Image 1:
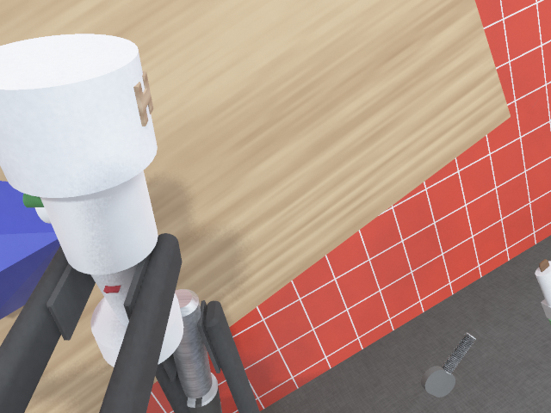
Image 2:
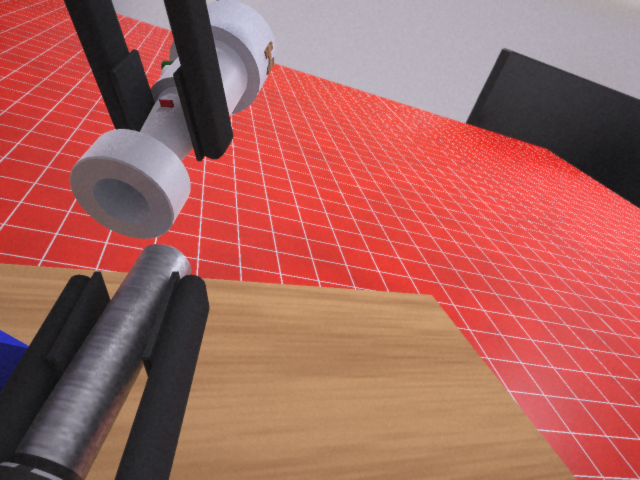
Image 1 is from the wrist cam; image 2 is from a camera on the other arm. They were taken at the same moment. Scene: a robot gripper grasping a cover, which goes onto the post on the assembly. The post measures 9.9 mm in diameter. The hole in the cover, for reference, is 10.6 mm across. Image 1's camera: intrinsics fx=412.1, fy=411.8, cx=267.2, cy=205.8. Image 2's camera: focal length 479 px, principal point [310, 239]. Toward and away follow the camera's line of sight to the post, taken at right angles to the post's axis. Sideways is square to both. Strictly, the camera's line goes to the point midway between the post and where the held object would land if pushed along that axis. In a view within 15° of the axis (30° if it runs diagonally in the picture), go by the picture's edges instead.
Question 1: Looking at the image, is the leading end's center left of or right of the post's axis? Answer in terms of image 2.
left
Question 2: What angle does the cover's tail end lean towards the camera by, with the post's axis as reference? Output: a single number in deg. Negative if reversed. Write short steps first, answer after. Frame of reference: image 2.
Leading end at [121, 201]
50 mm back along its center line: [214, 72]
If it were straight, that would be at [215, 79]
The difference has a component of 5.6 px towards the camera
At about 3.37 px/mm, that's 5.6 / 3.37 = 1.7 mm
Its tail end leans asin(1.7 / 50) = 2° that way, so its leading end points away from the camera
Answer: +2
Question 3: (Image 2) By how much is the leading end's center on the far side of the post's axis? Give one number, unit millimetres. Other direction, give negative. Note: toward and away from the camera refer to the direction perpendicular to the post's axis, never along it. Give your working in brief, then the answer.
Image 2: leading end at [121, 201], post at [169, 256]
Image 1: leading end at [142, 334], post at [179, 298]
Let g be the gap along the axis, d the offset away from image 2's camera, and s the offset to the right in image 2
s ≈ -12.7 mm
In image 2 it looks 4.7 mm out along the axis: 0.8 g - 0.6 d - 0.05 s = 4.7
In image 1 it looks -6.2 mm out along the axis: 0.69 g + 0.68 d + 0.25 s = -6.2
Solving: g = 1.0 mm, d = -5.5 mm
Answer: -5.5
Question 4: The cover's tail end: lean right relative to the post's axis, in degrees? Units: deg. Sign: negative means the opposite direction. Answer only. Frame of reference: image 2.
-1
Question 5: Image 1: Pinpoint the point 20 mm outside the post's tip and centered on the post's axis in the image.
[167, 241]
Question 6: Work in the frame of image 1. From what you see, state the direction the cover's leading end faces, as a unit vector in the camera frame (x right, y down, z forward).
[0.01, 0.79, 0.61]
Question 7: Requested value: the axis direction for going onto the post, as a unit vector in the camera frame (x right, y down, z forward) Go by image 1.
[0.01, 0.81, 0.58]
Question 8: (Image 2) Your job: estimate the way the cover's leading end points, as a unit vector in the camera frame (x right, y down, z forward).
[-0.20, 0.70, -0.68]
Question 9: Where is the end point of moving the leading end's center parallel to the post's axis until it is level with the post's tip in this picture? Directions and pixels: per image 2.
[118, 205]
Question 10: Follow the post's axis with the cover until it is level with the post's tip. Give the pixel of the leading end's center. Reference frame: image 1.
[143, 337]
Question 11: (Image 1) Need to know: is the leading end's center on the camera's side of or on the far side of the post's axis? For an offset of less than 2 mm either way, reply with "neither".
camera's side
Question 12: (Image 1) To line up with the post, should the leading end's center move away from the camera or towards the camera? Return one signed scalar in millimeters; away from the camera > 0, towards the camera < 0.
+8.8
